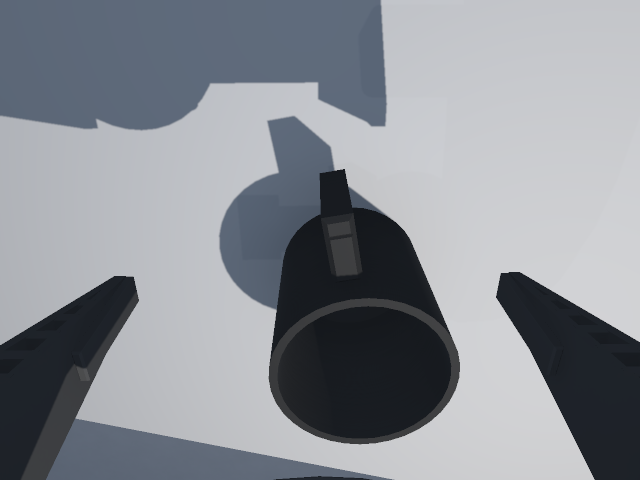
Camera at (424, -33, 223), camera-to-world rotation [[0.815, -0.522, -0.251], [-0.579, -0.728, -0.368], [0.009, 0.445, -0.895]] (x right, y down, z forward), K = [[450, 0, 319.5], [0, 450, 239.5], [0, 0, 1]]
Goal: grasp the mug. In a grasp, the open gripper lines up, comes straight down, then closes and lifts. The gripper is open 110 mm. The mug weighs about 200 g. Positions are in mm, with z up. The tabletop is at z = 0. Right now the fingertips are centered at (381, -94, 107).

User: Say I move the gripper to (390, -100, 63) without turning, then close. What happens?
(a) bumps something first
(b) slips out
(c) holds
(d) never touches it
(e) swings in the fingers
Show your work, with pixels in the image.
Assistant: Open fingertips: (203, 227) and (484, 225)
Their height above the table: 63 mm
Way in: clear.
The fingers overlap it by 11 mm from their tips.
Width at the pads: 12 mm
Once gripped, the pads press on it head-on.
Weight: about 200 g
Center of mass: (352, 296), 51 mm horizontally from the middle of where it's gripped
The pads can hold that.
Answer: c

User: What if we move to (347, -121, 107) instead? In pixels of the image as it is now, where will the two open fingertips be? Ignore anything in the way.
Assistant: (123, 391) and (440, 388)

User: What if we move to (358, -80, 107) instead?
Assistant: (49, 295) and (408, 292)
